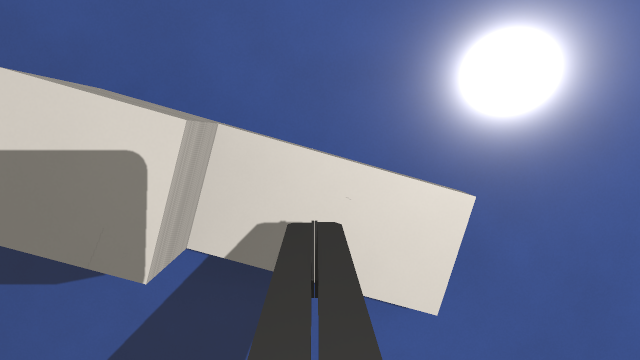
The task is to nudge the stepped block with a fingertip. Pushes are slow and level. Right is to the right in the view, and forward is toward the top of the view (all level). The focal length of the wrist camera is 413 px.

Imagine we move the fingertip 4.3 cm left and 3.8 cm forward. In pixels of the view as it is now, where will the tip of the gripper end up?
(173, 108)

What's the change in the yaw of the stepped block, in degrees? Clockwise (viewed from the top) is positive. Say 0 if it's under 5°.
-6
